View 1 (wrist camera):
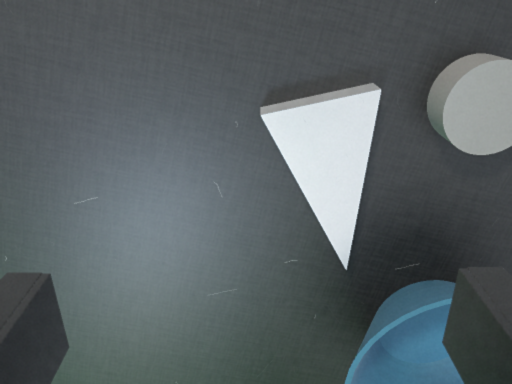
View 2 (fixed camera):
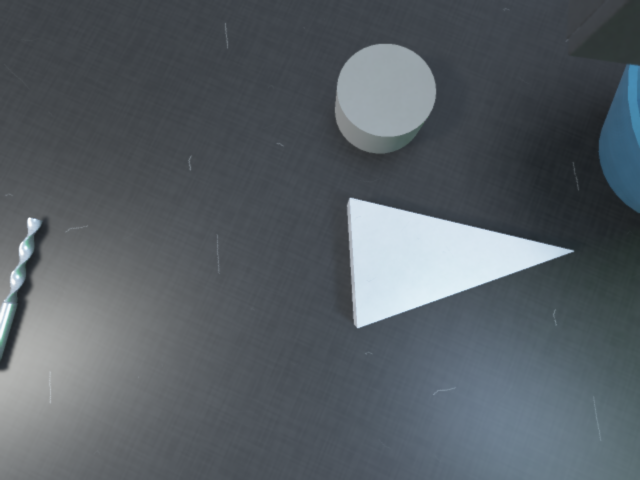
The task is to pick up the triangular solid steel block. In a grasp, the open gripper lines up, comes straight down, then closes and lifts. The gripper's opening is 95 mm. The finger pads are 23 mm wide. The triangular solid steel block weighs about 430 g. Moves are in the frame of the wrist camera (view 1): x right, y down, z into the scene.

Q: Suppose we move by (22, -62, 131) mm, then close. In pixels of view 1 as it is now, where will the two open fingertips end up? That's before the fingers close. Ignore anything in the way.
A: (208, 132) and (382, 130)

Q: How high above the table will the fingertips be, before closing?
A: 7 mm

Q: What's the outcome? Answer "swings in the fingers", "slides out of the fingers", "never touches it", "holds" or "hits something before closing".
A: holds
